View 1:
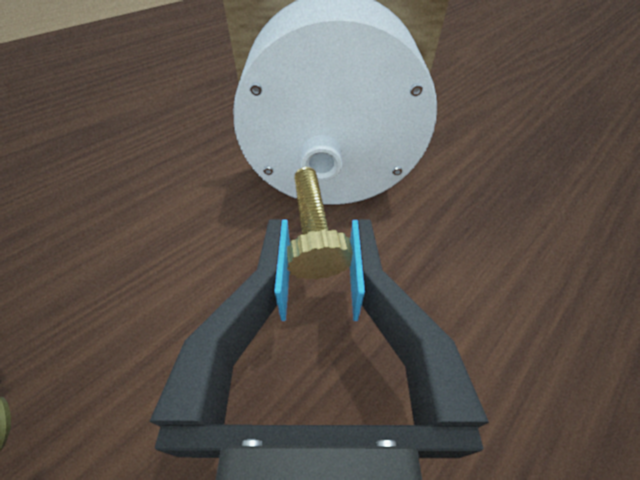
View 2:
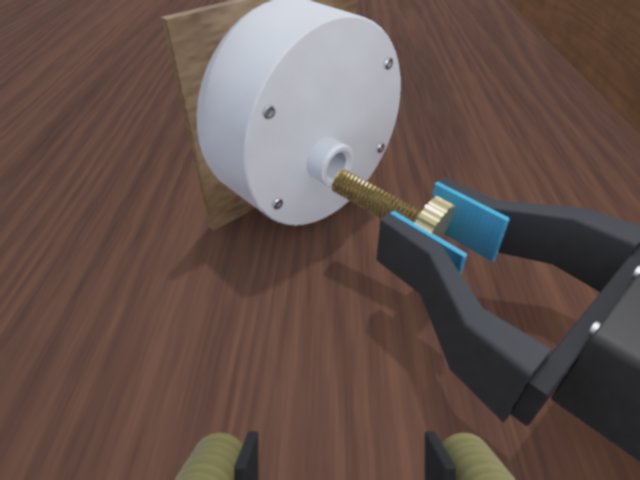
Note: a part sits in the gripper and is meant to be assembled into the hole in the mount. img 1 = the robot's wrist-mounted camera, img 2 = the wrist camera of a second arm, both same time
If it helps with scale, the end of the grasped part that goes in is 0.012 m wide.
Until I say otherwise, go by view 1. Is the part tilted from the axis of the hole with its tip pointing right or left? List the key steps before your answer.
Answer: Tip at [305, 174]
50 mm back along its center line: [320, 260]
If it were straight, that would be at [301, 253]
The difference has a component of 18.9 px right
At about 2.39 px/mm, that's 18.9 / 2.39 = 7.9 mm
Its back end leans asin(7.9 / 50) = 9° that way, so its tip points left
=> left
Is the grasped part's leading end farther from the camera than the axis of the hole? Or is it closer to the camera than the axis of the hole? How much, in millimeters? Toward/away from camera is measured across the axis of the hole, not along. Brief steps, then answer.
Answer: View 1: tip at [305, 174], hole at [321, 165]
View 2: tip at [338, 180], hole at [338, 167]
Let g be the gap along the axis, d the offset away from view 1's camera, and s the offset to the right in view 1
s ≈ -8.3 mm
In view 1 it looks 4.5 mm out along the axis: 0.61 g + 0.79 d + 0.03 s = 4.5
In view 2 it looks 5.2 mm across the axis (down is positive): 0.76 d - 0.65 s = 5.2
Solving: g = 8.1 mm, d = -0.3 mm
=> 0.3 mm closer
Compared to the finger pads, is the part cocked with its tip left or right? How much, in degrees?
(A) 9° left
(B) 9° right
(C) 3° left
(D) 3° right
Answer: A
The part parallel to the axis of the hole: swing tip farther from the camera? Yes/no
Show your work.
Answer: If it were straight, the part would be seen about 39° from end-on
It's seen about 47° from end-on
Its back end leans 47 - 39 = 8° farther from the camera, so its tip points closer to the camera
=> yes
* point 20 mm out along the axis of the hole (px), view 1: [321, 191]
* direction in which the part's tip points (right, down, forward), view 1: [-0.15, -0.84, 0.53]
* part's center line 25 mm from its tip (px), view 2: [383, 205]
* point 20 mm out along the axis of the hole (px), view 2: [369, 184]
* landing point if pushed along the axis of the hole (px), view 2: [326, 172]
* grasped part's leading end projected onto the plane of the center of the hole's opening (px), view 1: [305, 164]
